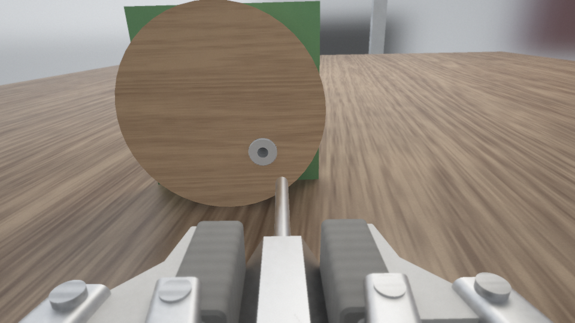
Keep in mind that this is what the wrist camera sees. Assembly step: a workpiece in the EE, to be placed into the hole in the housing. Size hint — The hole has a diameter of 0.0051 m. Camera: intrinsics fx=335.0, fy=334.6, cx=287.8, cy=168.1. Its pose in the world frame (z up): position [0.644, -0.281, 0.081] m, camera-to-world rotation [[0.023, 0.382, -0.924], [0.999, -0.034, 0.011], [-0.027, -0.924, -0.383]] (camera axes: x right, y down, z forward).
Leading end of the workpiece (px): (281, 182)
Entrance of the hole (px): (262, 152)
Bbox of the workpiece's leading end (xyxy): [275, 176, 287, 187]
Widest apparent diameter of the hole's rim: 11 px
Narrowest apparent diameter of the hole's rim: 10 px
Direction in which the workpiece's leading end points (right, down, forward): [-0.02, -0.38, 0.92]
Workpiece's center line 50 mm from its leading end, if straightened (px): (283, 286)

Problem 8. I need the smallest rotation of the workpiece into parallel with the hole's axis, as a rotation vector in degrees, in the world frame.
[0, 0, 0]

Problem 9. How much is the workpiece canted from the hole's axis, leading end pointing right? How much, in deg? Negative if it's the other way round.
0

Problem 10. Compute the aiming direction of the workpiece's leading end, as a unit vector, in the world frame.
[-1.00, 0.00, 0.00]

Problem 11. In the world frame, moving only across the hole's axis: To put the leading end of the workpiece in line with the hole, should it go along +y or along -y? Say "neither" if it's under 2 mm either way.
-y

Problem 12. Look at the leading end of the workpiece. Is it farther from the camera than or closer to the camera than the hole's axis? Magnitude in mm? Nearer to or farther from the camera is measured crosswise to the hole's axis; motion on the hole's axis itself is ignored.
Closer, 5.3 mm

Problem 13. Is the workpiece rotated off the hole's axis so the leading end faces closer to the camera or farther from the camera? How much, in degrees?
0°
